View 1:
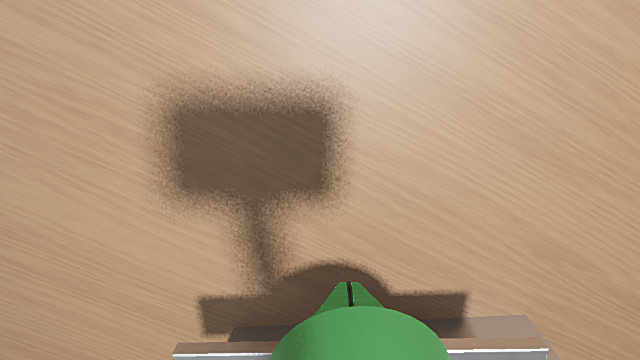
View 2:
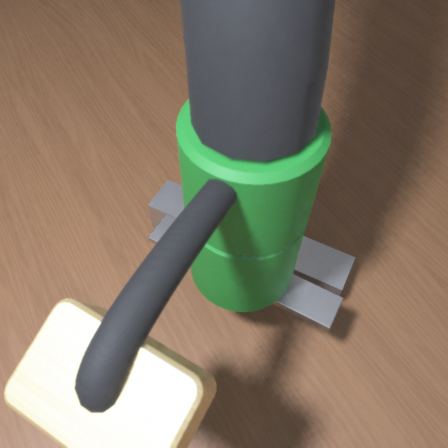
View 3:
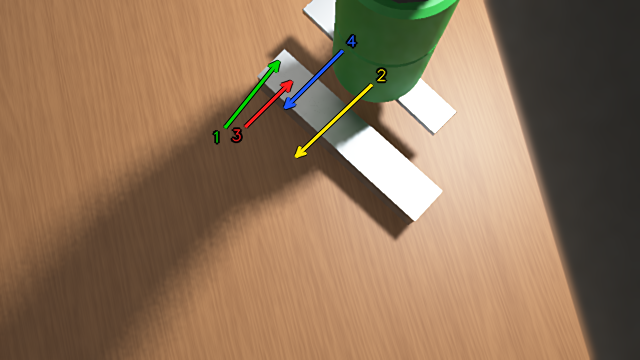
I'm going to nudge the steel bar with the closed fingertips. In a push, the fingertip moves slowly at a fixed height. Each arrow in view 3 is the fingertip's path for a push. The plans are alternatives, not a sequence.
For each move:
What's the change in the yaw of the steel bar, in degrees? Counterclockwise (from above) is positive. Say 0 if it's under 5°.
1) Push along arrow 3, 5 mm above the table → -16
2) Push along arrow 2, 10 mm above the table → 36
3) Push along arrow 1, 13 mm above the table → -15
